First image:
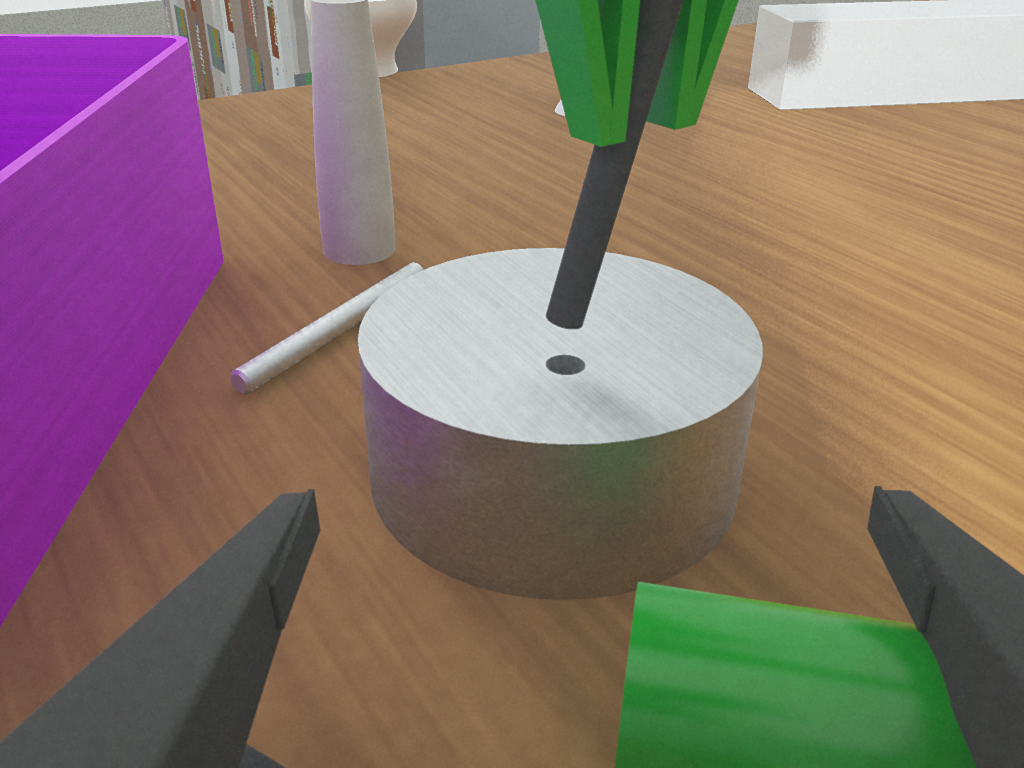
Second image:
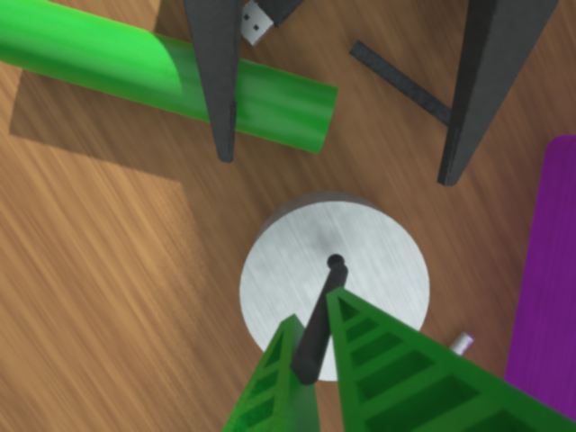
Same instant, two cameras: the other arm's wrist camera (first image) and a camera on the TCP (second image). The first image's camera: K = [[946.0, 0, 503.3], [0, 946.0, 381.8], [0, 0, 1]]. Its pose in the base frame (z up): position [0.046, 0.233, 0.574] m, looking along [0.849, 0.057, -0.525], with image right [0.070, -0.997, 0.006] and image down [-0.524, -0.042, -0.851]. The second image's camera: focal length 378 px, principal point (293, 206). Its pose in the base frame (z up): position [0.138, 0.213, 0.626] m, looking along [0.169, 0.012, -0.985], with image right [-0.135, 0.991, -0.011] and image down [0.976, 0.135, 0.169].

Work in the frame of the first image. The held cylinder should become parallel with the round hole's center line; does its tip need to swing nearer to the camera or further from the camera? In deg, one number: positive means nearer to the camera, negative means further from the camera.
-3

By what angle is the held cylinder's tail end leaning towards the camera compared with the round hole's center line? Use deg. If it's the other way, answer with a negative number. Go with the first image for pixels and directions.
-3

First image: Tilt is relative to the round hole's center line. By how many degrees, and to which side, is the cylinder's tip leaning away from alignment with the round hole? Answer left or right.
13 degrees, left

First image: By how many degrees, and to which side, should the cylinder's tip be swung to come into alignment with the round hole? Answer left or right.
13 degrees, right

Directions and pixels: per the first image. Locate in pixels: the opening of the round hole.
(565, 364)

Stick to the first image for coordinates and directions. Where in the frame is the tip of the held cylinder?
(564, 320)

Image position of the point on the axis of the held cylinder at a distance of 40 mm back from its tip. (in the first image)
(639, 67)

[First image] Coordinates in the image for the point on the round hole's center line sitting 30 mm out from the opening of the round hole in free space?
(573, 188)

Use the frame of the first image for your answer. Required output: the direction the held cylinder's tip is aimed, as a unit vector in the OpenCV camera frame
[-0.23, 0.84, 0.49]

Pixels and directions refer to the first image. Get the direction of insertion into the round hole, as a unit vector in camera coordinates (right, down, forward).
[-0.01, 0.85, 0.53]

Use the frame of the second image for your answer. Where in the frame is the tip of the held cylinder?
(339, 271)

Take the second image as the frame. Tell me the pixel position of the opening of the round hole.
(335, 262)

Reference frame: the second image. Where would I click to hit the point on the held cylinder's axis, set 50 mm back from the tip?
(311, 350)

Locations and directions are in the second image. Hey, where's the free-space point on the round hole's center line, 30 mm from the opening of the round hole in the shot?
(346, 296)

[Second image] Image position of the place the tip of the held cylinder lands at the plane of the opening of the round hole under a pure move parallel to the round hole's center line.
(337, 263)

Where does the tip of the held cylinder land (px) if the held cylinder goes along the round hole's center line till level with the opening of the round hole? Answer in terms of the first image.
(562, 363)

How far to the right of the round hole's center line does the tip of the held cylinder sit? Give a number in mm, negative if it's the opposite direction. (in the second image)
0
